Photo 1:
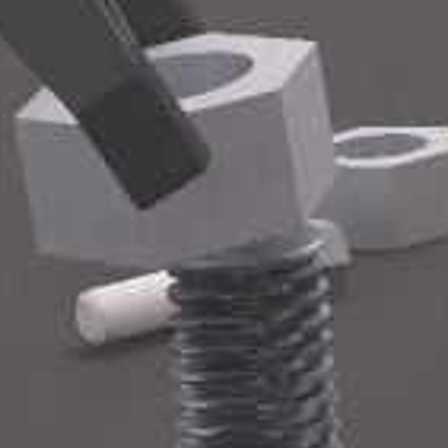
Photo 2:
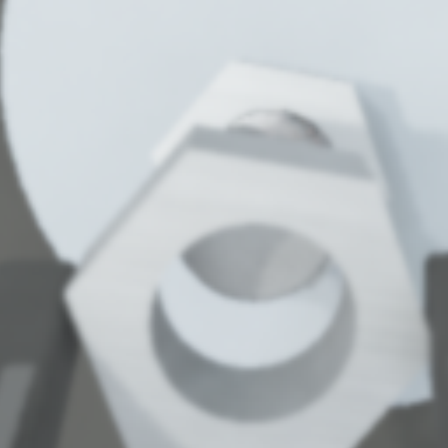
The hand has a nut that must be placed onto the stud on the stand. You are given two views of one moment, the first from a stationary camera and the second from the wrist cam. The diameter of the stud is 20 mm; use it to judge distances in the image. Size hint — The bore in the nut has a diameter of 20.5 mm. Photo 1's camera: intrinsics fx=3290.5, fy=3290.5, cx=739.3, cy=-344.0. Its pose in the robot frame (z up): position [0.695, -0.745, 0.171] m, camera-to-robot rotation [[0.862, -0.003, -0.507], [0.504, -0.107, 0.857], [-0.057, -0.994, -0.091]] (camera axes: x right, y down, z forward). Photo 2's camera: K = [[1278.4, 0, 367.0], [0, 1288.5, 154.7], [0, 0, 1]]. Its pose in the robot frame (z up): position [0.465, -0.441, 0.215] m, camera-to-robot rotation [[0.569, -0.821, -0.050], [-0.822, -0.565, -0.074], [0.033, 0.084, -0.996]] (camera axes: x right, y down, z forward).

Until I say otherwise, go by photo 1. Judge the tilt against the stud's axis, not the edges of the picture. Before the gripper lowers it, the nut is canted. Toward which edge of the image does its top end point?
Left
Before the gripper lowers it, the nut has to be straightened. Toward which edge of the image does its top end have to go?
Right
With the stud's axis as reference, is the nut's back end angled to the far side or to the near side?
Near side
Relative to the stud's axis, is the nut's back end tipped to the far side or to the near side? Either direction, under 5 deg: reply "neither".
neither
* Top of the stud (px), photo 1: (244, 240)
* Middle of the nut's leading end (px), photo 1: (191, 214)
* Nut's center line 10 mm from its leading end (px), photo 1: (177, 135)
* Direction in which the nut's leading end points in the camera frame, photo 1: [0.14, 0.98, 0.17]
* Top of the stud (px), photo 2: (254, 219)
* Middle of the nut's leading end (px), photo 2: (251, 278)
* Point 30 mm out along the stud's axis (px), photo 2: (235, 264)
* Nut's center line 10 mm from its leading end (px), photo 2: (252, 304)
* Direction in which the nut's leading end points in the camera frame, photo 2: [-0.10, -0.17, 0.98]
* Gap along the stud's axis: 4 mm
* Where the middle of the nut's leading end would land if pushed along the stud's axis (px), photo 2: (253, 272)
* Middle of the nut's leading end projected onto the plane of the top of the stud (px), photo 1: (194, 244)
